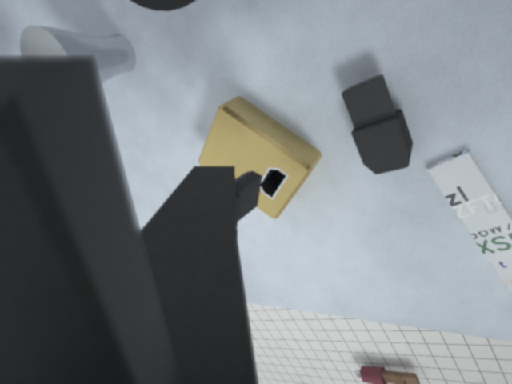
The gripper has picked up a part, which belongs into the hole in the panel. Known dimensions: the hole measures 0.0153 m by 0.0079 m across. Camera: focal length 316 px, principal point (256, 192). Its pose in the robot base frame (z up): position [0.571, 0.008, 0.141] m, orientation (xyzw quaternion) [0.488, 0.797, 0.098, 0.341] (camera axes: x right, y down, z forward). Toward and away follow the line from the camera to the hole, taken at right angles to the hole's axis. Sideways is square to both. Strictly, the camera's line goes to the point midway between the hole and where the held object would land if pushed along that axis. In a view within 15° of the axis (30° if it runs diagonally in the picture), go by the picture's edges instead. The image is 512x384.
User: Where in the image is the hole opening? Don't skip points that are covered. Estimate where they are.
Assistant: (271, 182)
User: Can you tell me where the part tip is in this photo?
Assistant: (252, 186)
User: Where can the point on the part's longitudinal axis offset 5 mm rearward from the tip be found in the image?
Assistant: (244, 192)
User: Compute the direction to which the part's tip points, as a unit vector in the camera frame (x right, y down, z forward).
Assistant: [0.60, -0.44, 0.66]
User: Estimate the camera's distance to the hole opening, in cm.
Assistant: 14.5 cm
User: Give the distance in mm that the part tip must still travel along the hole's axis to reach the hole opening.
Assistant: 23 mm
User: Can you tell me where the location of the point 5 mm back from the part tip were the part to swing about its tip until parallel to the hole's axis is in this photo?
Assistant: (246, 193)
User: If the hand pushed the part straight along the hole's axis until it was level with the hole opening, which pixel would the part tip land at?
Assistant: (276, 161)
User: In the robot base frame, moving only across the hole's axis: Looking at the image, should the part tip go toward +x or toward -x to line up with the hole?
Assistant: +x
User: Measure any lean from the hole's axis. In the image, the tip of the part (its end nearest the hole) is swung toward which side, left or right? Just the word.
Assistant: right
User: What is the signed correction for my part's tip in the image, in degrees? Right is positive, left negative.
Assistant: -8°
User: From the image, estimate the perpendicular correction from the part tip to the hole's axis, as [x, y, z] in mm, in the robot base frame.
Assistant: [10.8, 1.8, 0.0]
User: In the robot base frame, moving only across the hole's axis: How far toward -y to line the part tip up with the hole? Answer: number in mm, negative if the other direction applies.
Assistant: -2
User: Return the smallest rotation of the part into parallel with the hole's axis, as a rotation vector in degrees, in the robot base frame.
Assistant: [-10, -4, 0]
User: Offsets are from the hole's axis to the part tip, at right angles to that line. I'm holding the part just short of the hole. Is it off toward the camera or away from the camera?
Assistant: It's off toward the camera.
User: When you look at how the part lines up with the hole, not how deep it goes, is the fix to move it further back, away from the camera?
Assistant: Yes
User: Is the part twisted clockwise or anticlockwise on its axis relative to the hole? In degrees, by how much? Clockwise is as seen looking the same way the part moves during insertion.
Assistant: anticlockwise, 17 deg
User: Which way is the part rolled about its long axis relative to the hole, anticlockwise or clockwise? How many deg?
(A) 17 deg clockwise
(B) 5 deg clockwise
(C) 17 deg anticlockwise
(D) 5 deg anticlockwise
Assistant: C
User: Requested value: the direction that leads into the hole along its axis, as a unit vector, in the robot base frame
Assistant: [0.00, 0.00, -1.00]
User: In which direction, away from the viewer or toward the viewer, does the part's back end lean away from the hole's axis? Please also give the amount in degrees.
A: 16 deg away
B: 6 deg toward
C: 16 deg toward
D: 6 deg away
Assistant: D
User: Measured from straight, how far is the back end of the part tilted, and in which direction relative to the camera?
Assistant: 6°, away from the camera
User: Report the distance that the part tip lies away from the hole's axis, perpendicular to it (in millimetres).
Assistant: 11 mm
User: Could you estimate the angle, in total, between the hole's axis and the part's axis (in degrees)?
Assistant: 10 deg
